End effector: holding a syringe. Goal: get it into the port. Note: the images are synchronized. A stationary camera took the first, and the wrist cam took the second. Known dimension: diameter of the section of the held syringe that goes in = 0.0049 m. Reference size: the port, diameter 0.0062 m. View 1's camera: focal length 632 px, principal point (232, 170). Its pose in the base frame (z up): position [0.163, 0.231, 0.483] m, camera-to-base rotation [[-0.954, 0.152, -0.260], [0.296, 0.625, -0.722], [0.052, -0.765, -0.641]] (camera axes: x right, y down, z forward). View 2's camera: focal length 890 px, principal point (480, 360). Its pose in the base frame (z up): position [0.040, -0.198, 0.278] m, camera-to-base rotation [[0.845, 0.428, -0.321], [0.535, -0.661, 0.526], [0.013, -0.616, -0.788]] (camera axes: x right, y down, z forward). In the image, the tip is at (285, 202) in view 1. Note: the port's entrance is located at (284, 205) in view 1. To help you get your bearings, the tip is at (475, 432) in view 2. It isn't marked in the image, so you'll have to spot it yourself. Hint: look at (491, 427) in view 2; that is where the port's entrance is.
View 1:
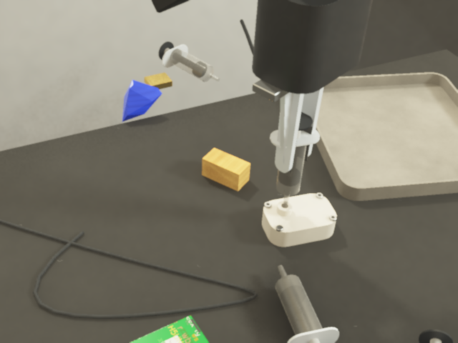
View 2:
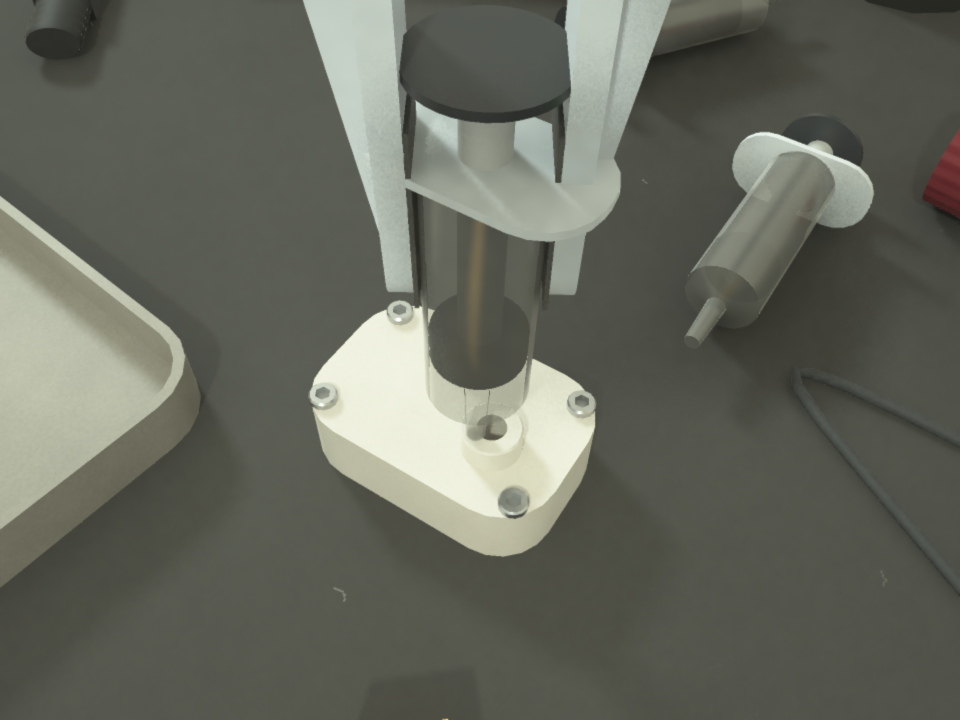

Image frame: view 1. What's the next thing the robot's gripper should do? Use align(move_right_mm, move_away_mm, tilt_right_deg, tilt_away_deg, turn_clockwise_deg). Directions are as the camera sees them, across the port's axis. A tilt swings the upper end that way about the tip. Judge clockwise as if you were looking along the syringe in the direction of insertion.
align(-0.5, -3.5, 0, 0, 0)
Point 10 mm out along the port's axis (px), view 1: (286, 196)
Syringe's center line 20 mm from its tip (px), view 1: (288, 184)
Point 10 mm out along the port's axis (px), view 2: (493, 398)
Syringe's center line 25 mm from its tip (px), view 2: (478, 354)
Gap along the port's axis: 0 mm
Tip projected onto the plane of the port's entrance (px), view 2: (475, 433)
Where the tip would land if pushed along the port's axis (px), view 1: (285, 203)
